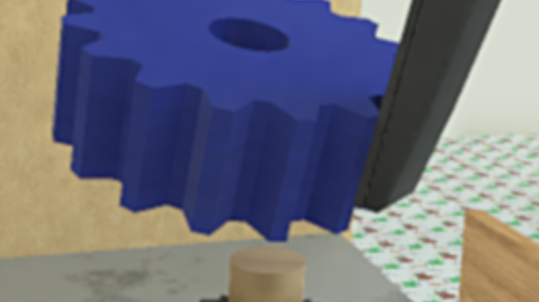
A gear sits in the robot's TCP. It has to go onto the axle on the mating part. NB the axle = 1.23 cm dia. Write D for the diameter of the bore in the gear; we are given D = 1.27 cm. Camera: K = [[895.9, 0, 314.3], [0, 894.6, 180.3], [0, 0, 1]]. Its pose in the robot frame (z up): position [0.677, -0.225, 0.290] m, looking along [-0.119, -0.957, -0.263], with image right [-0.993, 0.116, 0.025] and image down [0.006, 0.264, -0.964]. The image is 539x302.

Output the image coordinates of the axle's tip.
(267, 259)
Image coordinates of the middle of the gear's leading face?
(228, 143)
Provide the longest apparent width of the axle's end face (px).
75
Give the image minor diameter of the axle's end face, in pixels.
27
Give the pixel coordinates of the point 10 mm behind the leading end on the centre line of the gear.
(239, 87)
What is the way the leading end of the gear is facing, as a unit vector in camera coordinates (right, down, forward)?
[-0.21, 0.85, 0.48]
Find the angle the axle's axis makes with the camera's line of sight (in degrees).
69
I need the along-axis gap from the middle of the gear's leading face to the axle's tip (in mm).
18.2
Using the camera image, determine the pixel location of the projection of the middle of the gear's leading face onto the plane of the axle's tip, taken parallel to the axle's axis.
(224, 249)
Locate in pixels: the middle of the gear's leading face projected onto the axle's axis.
(273, 151)
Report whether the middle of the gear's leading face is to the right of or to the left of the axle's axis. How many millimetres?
7.2 mm left
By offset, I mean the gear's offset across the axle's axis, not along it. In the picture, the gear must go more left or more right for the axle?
More right
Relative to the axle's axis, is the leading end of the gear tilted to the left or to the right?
Left
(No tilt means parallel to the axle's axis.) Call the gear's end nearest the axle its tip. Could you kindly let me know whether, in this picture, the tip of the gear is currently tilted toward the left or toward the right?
The tip is tilted toward the left.
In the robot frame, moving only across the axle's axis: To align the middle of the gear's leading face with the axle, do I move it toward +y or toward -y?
+y
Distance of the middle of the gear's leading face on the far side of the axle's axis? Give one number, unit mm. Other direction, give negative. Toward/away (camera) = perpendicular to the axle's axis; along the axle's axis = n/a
3.8
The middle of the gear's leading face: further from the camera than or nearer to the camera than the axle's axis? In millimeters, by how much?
3.8 mm further
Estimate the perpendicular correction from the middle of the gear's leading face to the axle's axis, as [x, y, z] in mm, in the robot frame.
[-7.0, 4.2, -0.3]
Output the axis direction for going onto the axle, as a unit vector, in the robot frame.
[0.04, -0.01, -1.00]
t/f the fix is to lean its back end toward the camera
false
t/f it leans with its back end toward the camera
true
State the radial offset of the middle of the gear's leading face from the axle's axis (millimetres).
8.1
